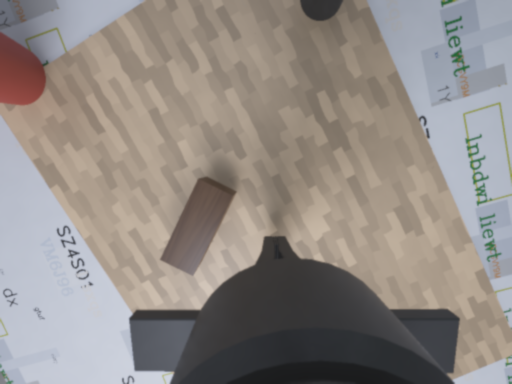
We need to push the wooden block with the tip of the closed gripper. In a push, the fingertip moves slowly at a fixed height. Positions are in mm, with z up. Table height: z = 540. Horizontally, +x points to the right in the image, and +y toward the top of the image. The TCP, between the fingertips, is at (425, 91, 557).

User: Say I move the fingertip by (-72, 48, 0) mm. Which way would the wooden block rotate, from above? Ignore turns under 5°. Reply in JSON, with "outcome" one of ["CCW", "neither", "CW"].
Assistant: {"outcome": "CCW"}

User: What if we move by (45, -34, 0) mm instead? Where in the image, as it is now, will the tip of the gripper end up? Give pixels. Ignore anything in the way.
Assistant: (329, 287)

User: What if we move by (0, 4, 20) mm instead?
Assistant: (276, 253)

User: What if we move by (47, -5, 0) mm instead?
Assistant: (333, 254)

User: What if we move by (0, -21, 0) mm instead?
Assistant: (274, 272)

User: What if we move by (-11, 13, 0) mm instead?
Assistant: (261, 232)

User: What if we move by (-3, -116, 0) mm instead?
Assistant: (269, 373)

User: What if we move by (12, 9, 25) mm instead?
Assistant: (294, 250)
